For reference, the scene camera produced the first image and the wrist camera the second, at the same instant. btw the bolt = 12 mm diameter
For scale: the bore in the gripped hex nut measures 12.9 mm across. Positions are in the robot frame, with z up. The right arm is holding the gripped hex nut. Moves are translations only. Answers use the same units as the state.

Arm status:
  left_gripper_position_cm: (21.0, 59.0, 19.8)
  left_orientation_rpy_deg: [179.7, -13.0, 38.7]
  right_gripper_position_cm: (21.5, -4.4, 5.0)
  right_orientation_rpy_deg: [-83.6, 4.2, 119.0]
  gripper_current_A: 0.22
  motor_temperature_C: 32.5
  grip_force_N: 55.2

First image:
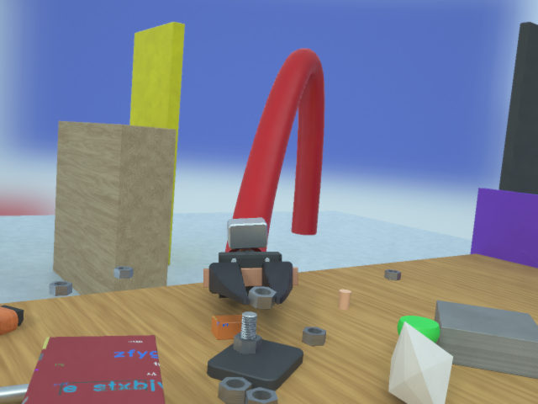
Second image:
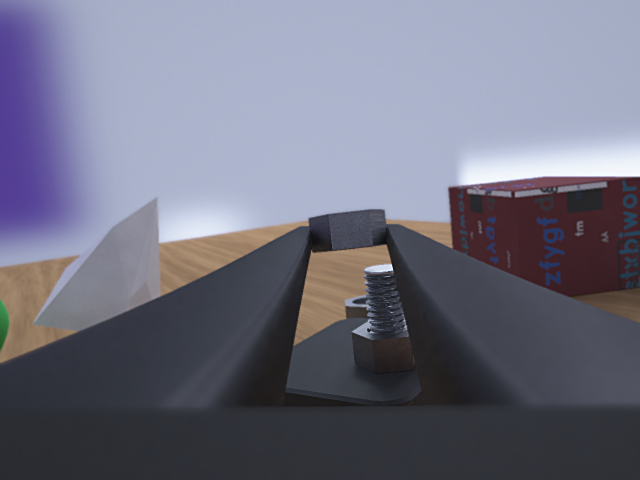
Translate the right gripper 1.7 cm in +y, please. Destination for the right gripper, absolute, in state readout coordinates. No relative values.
(21.5, -2.7, 5.0)
